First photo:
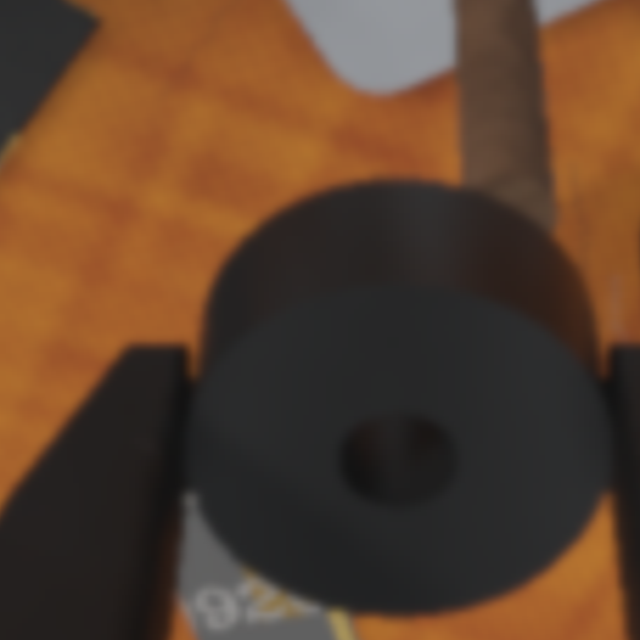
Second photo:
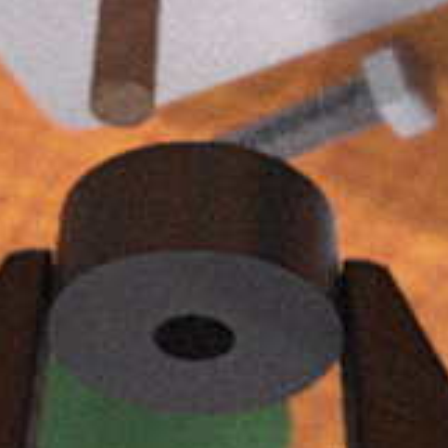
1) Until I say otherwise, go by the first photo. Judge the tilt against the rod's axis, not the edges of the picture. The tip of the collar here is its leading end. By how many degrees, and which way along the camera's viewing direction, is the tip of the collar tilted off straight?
2.2° away from the camera
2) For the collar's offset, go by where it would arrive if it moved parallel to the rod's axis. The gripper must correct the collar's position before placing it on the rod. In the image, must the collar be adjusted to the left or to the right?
To the right
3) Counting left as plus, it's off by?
7.2 mm
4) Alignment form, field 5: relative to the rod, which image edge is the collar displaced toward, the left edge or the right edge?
Left edge
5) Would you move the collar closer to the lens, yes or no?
No
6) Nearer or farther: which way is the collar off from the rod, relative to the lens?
Nearer
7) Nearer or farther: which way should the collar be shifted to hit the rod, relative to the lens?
Farther
